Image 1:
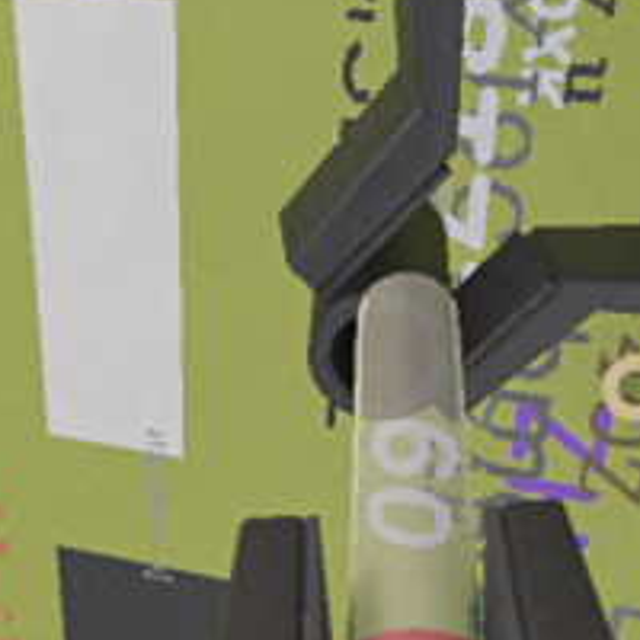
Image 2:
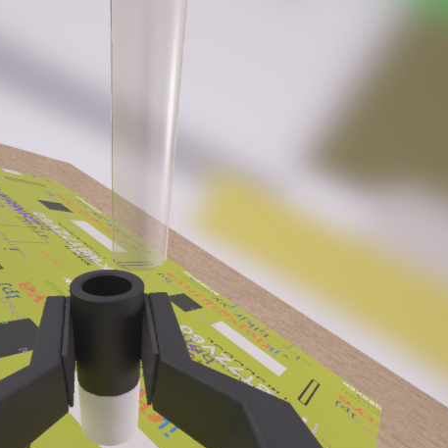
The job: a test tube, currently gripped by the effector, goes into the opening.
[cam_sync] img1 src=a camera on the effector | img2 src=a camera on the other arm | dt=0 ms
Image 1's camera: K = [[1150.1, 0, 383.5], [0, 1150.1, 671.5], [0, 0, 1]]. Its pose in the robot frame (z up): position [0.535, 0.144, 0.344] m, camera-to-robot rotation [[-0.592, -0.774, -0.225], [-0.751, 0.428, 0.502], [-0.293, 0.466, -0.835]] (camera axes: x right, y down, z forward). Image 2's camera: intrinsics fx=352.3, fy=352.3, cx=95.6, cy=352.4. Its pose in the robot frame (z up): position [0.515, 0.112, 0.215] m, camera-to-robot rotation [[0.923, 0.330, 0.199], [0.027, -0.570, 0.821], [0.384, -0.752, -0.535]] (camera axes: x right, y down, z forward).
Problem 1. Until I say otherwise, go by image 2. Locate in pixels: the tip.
[138, 261]
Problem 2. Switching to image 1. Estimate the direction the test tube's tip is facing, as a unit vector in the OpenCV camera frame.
[0.00, -0.74, 0.68]
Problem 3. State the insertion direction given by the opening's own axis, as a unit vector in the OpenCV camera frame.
[0.00, -0.74, 0.68]
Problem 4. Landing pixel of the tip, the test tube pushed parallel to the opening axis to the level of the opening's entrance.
[406, 273]
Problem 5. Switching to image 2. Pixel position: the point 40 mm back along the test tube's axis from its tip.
[146, 58]
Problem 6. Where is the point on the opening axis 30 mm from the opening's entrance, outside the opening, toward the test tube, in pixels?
[104, 174]
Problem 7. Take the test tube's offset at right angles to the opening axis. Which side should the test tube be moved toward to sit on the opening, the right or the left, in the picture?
left
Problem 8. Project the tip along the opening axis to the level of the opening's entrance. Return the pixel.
[137, 302]
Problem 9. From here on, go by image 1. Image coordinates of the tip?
[407, 315]
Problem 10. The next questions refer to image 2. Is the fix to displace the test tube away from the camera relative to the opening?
Yes
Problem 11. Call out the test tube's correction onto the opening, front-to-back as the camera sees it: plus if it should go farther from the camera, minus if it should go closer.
+12 mm
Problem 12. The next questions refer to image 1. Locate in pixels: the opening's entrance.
[381, 360]
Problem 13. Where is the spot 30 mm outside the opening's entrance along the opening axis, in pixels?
[380, 482]
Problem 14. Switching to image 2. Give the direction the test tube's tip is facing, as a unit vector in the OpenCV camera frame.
[0.04, 0.81, 0.59]
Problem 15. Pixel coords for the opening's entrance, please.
[106, 283]
